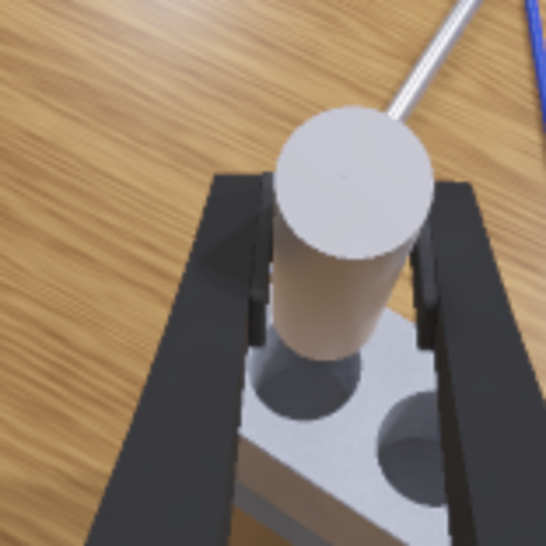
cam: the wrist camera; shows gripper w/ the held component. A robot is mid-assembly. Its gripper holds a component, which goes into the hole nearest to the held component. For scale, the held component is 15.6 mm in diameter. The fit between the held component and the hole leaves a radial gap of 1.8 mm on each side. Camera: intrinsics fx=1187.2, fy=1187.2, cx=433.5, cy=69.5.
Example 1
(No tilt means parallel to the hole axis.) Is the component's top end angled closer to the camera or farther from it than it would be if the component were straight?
It's angled closer to the camera.
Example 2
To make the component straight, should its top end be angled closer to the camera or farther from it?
It should be angled farther from the camera.
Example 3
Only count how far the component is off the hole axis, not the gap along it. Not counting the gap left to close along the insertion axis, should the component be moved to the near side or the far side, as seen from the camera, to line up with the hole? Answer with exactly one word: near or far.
far
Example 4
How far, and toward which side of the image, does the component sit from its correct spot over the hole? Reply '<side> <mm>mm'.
right 2.3mm
